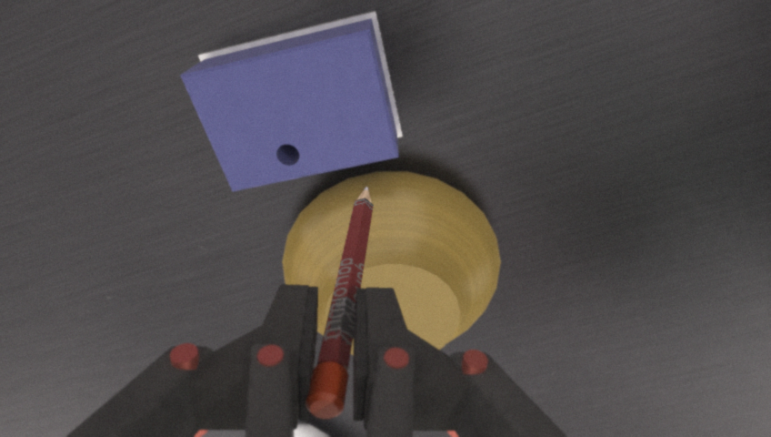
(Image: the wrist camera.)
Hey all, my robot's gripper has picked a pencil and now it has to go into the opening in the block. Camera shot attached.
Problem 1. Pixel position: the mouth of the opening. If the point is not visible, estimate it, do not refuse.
(287, 154)

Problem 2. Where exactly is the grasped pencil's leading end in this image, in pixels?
(366, 187)

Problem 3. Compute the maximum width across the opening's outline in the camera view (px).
24 px

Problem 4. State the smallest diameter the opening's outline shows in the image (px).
21 px

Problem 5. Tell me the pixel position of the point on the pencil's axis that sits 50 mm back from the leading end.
(350, 272)

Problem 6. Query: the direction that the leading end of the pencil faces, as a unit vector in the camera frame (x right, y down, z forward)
[0.05, -0.51, 0.86]

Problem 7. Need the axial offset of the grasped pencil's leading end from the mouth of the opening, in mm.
19 mm

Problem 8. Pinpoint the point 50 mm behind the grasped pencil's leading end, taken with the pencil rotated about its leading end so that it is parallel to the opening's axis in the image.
(360, 273)

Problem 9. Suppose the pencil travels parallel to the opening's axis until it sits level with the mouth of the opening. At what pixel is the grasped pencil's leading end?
(368, 165)

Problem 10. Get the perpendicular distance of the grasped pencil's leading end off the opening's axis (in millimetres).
32 mm
